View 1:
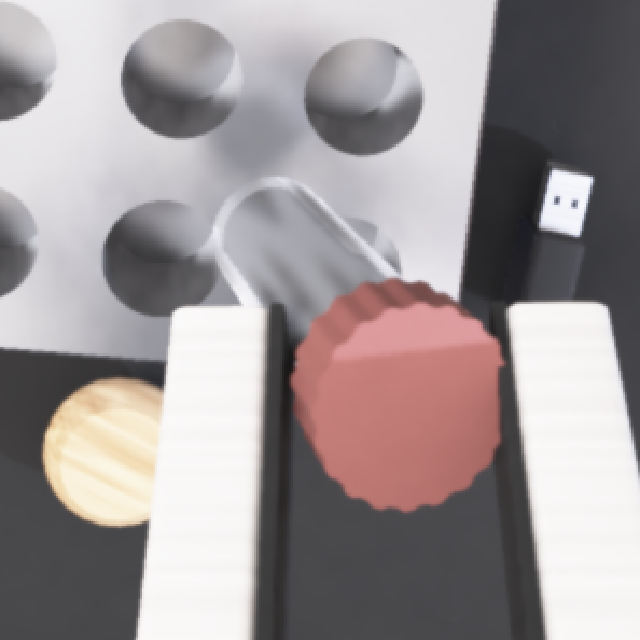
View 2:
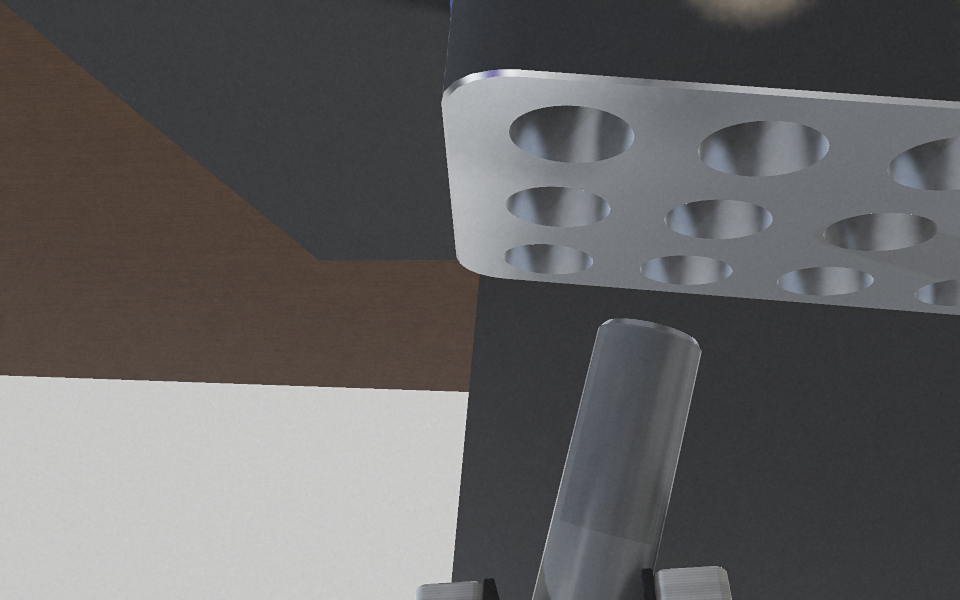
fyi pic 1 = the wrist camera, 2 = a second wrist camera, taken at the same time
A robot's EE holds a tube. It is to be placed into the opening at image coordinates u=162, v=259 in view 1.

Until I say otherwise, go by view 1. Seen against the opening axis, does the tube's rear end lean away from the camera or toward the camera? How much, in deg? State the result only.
0°
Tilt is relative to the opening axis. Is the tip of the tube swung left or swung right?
It's swung left.
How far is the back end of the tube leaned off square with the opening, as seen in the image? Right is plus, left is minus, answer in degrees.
10°
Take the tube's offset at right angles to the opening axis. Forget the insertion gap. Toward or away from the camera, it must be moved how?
Away from the camera
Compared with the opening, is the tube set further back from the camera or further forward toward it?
Further forward
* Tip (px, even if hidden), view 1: (268, 233)
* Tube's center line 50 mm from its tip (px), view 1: (404, 396)
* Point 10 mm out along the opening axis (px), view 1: (161, 283)
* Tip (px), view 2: (650, 334)
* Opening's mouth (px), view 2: (762, 150)
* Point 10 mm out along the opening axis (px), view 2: (762, 216)
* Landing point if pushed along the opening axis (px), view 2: (656, 181)
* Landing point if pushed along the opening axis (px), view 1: (257, 180)
